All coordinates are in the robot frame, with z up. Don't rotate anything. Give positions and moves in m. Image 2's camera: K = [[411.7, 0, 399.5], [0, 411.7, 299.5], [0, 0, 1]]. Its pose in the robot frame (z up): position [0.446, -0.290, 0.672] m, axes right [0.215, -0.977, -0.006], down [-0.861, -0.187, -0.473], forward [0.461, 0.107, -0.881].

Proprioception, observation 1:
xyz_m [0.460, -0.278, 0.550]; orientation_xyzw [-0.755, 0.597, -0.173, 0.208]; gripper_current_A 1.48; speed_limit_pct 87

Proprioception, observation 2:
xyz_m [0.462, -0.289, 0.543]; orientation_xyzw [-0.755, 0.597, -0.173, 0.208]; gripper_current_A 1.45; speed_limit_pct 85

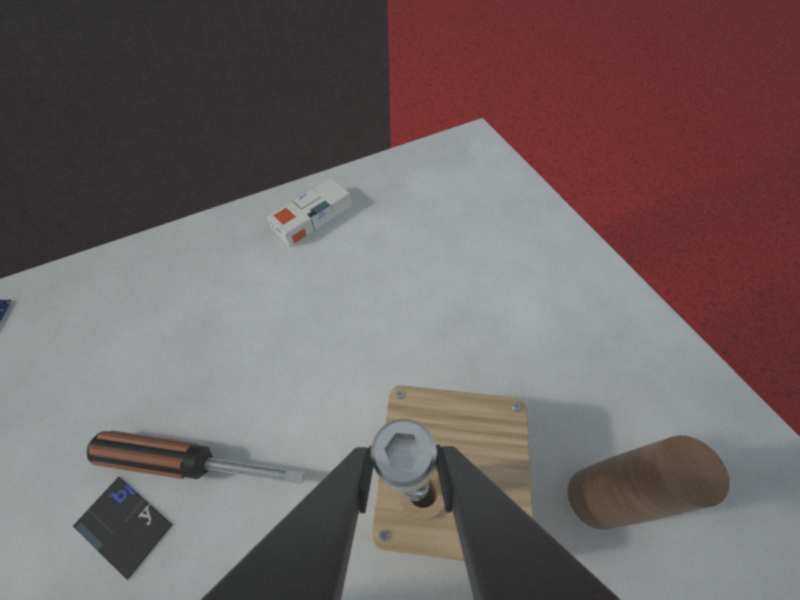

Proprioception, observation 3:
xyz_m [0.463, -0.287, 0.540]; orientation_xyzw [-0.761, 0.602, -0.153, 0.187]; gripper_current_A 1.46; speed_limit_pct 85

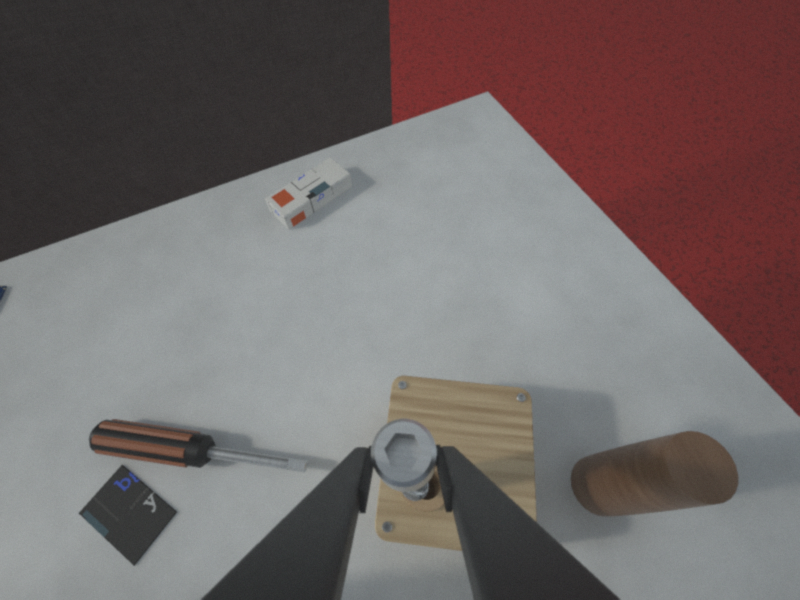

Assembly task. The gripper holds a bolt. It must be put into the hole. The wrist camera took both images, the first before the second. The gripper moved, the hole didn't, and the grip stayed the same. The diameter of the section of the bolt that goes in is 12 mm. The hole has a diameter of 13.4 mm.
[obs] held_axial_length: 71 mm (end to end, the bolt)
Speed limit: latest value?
85%
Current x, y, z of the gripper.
[0.463, -0.287, 0.540]
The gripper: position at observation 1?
[0.460, -0.278, 0.550]
